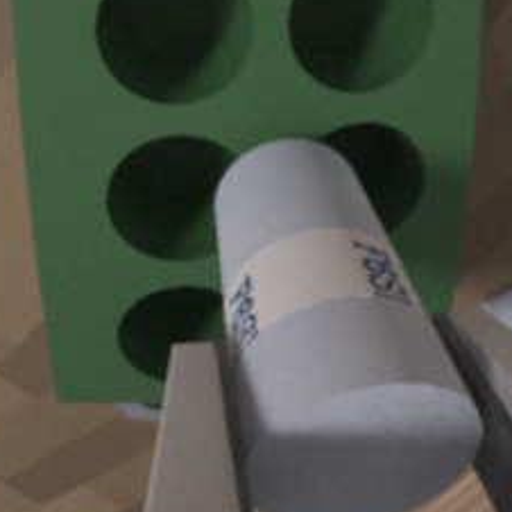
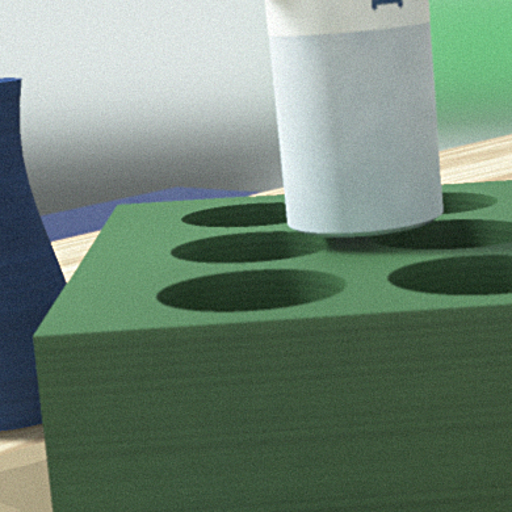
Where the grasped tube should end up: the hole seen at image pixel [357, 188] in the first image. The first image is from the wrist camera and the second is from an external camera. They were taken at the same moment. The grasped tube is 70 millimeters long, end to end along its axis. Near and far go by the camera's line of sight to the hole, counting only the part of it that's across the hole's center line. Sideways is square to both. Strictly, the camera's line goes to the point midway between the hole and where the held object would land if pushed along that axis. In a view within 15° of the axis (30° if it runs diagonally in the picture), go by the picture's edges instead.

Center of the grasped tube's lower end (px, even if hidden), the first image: (286, 200)
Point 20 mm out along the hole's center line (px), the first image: (385, 235)
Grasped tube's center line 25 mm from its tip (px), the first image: (307, 269)
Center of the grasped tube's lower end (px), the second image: (366, 222)
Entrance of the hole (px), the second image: (450, 233)
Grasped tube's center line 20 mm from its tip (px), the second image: (356, 112)
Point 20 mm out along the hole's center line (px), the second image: (446, 124)
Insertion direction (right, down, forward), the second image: [0.05, 0.97, 0.24]
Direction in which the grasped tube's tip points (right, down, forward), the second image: [0.09, 0.96, 0.25]
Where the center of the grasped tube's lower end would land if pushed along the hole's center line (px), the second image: (366, 238)
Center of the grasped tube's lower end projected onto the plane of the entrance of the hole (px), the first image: (284, 193)

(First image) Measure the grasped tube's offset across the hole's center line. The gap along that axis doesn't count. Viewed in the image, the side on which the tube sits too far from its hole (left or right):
Left

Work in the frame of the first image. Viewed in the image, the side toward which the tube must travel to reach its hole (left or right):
Right
